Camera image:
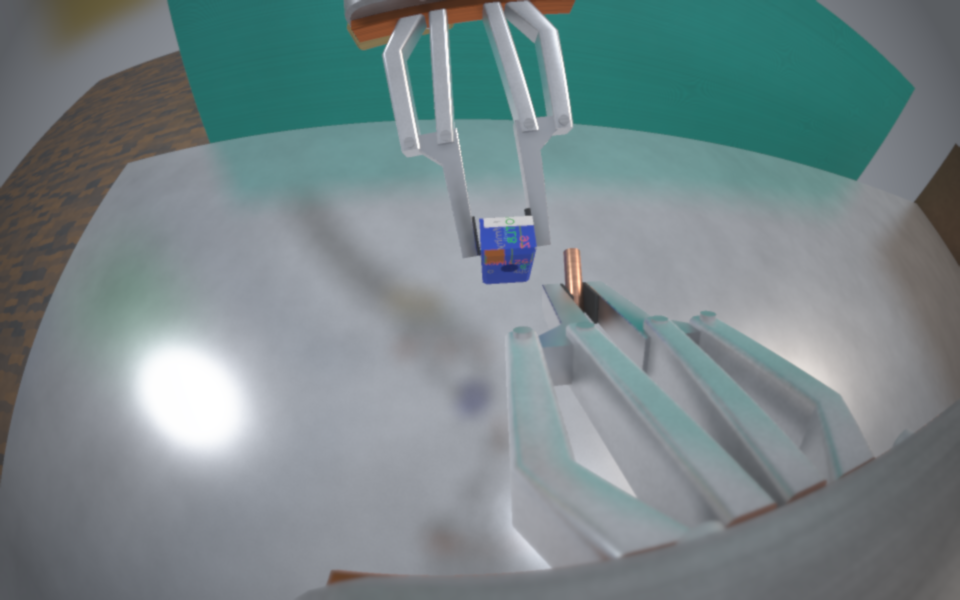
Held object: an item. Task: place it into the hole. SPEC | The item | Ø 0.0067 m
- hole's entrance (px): (509,268)
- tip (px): (571,252)
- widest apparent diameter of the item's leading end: 17 px
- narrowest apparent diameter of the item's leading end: 8 px
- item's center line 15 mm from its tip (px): (574,288)
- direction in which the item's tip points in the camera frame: [0.04, -0.92, 0.38]
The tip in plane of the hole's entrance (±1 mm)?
yes
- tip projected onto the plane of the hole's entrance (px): (571,251)
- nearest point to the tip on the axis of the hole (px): (509,269)
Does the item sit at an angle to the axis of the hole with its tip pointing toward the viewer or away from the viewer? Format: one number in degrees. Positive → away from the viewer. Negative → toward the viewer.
1.6
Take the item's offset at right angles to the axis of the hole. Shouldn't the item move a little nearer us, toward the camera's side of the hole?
No
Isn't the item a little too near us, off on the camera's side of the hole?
Yes
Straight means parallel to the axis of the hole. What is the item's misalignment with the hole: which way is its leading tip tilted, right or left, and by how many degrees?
Right, 5.6 degrees
